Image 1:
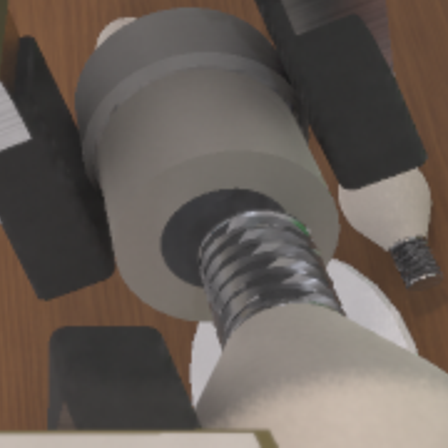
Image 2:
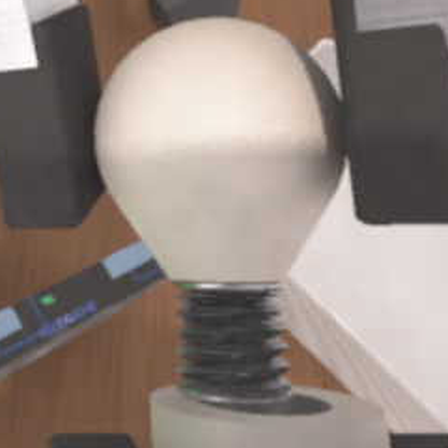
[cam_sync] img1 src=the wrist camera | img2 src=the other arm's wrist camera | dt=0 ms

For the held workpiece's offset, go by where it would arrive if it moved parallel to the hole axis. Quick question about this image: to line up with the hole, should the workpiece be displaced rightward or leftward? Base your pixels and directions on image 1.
It should be displaced leftward.
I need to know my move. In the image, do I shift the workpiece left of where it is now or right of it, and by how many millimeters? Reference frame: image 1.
Left of it, 2 mm
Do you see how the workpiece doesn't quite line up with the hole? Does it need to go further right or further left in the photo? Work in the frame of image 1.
It needs to go further left.
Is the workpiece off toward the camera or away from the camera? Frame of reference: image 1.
away from the camera
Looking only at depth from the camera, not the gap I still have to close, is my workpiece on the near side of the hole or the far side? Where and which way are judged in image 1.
It's on the far side.
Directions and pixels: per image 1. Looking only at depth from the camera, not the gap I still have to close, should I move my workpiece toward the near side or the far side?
Toward the near side.
